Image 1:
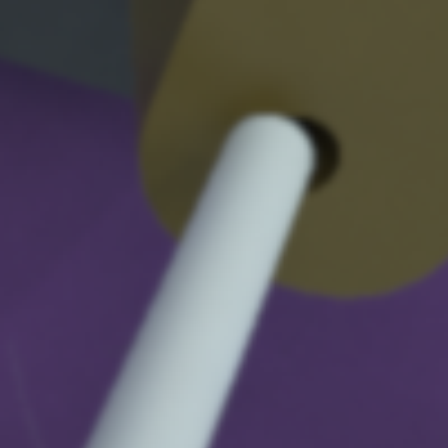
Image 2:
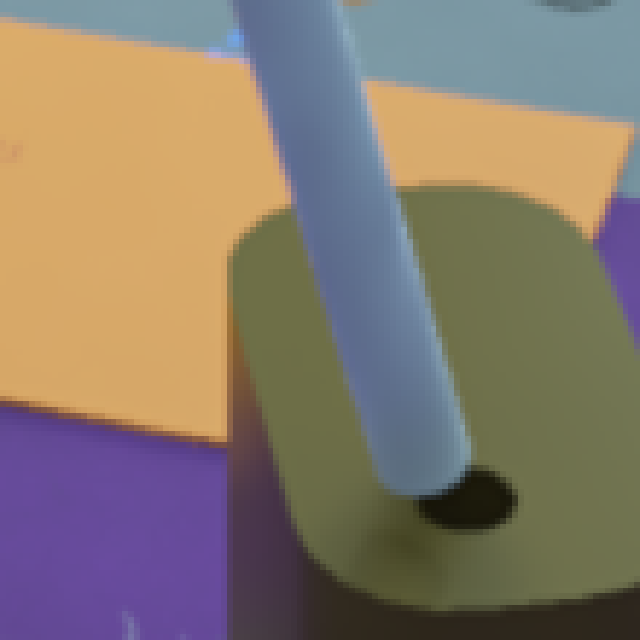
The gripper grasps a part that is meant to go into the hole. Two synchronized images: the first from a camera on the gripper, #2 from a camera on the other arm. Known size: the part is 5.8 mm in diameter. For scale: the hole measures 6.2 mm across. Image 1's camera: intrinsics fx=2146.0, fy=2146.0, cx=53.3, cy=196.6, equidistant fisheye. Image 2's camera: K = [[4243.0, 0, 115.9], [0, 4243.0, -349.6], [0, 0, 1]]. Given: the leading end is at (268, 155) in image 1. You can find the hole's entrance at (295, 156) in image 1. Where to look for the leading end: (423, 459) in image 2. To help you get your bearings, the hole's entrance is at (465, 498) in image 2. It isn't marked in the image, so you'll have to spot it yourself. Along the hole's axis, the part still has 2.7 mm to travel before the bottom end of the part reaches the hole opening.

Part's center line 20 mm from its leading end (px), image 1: (206, 306)
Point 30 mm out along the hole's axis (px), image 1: (341, 409)
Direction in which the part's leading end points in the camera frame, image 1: [0.27, -0.46, 0.85]
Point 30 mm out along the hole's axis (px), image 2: (478, 84)
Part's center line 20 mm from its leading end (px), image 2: (350, 218)
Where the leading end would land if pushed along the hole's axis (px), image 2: (422, 495)
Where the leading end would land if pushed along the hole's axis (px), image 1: (265, 136)
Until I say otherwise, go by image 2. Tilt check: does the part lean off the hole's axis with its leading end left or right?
Right
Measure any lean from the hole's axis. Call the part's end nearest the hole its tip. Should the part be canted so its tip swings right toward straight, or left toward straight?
Left
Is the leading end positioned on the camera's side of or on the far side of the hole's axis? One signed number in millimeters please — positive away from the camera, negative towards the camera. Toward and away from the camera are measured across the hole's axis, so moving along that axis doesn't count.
0.2
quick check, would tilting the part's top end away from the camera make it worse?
no
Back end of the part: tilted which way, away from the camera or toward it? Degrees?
Toward the camera, 8°
